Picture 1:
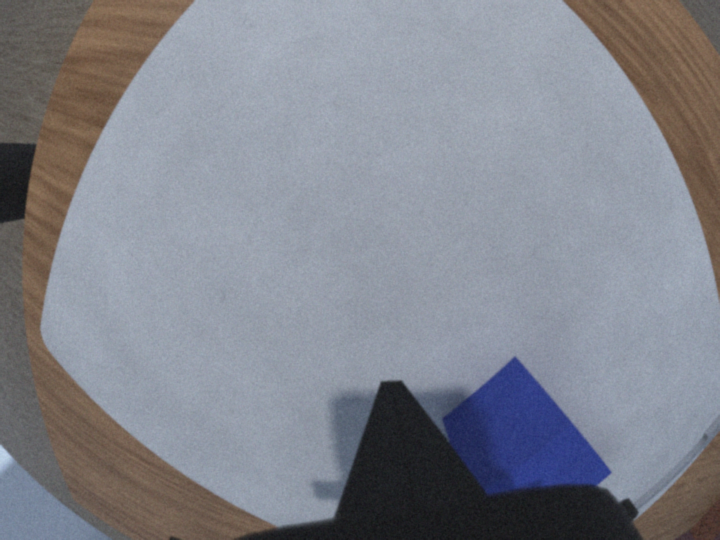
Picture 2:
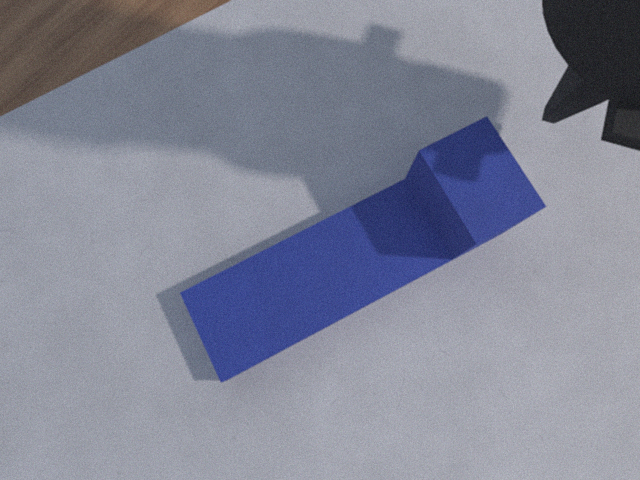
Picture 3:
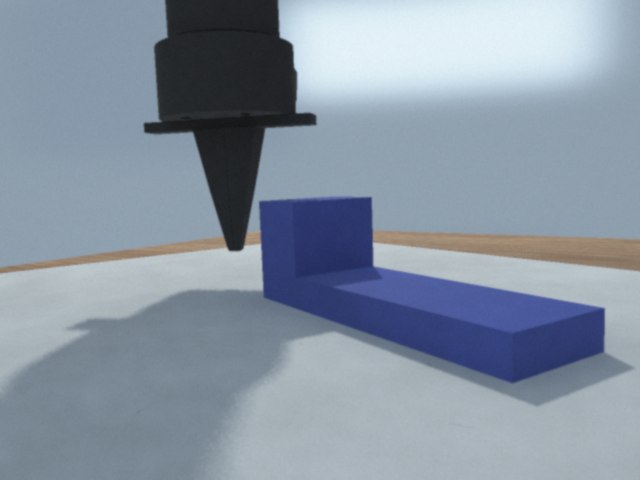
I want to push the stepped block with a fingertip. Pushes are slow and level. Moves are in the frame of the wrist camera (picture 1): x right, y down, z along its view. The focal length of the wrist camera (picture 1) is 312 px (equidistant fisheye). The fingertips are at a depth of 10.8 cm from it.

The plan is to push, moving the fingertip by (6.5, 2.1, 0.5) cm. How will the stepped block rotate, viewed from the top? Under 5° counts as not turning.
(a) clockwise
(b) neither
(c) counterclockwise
a
